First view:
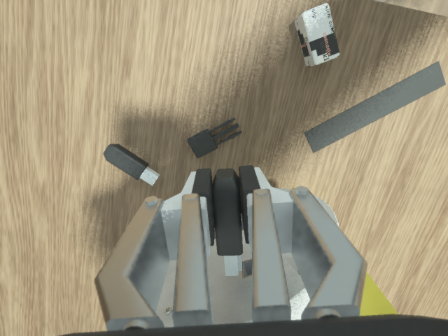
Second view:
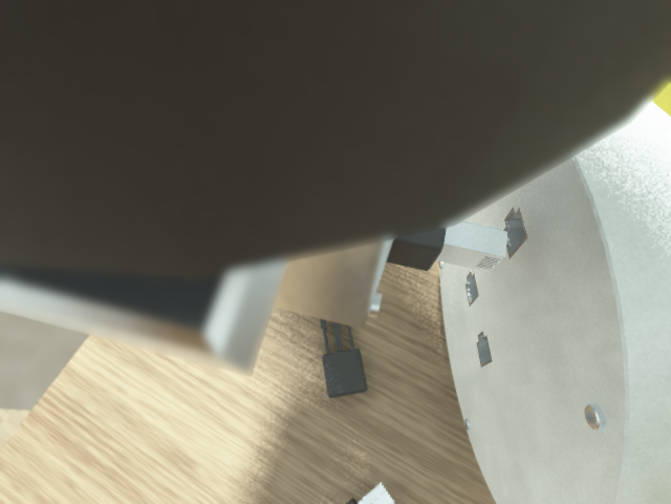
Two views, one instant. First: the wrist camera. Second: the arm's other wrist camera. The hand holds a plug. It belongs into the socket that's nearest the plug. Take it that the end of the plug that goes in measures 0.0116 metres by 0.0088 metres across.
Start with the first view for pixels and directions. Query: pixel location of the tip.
(231, 267)

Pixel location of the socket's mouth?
(249, 267)

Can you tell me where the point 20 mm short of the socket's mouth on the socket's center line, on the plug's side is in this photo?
(237, 238)

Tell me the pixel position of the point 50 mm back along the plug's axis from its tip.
(225, 183)

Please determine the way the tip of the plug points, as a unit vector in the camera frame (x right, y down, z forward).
[0.07, 0.93, 0.36]

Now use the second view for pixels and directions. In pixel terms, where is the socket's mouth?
(514, 234)

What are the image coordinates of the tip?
(497, 252)

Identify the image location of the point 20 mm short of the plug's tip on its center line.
(419, 235)

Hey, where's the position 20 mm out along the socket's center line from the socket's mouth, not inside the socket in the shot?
(440, 239)

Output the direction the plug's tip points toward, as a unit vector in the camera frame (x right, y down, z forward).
[0.97, 0.22, -0.10]

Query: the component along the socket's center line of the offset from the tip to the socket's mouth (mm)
7.9 mm

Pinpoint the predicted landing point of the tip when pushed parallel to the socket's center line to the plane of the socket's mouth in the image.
(529, 250)

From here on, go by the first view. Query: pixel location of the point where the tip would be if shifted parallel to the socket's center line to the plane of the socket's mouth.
(236, 279)

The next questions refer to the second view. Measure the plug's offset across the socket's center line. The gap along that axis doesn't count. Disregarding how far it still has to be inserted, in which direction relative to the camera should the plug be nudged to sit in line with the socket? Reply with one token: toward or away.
away

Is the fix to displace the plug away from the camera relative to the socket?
Yes

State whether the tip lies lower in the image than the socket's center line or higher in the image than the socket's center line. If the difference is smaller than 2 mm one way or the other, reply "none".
Lower

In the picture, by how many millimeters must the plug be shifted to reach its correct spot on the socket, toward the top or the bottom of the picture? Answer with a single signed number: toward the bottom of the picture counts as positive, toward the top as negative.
-4.5 mm

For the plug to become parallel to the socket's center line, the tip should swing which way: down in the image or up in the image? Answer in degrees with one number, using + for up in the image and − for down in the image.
+16

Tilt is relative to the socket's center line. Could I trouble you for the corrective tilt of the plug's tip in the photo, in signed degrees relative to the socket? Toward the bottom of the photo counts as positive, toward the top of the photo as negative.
-16°

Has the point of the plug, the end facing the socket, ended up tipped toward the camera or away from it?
Toward the camera

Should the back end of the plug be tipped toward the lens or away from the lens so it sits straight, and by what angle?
Toward the lens, 3°
